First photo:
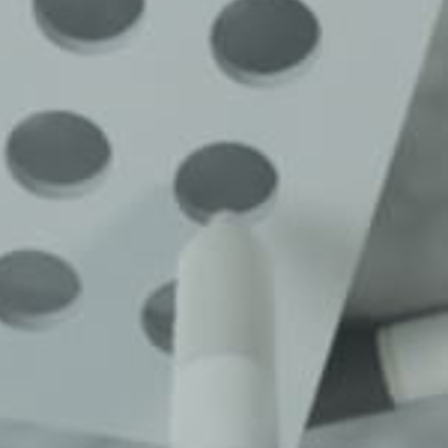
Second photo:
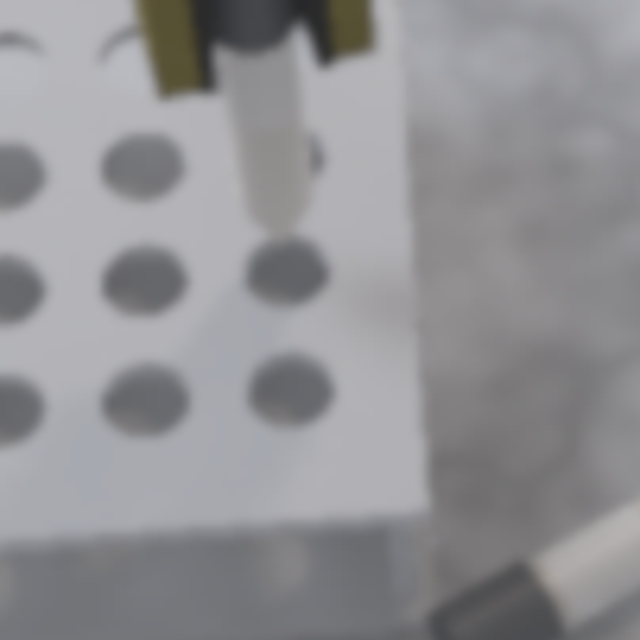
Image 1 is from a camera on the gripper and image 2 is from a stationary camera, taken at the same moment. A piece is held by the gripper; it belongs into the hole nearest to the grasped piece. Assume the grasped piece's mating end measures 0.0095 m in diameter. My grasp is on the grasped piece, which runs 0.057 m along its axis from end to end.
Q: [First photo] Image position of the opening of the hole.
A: [226, 187]
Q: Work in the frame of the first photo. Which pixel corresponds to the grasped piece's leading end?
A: [226, 219]
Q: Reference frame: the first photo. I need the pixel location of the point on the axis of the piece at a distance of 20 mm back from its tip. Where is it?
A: [225, 342]
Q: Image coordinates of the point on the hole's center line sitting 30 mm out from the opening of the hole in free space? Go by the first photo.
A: [226, 368]
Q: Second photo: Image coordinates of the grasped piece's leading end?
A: [281, 235]
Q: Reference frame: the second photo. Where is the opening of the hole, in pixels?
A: [286, 271]
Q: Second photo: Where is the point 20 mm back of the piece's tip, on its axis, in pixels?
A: [268, 138]
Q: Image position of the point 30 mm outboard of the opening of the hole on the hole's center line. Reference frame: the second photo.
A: [268, 127]
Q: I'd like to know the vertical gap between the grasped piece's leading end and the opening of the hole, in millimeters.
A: 6.9 mm
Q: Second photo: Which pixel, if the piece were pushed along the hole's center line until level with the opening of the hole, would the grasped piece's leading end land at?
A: [285, 267]
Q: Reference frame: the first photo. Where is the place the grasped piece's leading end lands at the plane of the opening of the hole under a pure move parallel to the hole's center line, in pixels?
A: [226, 181]
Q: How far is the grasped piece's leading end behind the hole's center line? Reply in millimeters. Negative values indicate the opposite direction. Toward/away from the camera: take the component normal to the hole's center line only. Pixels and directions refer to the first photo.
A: -0.7
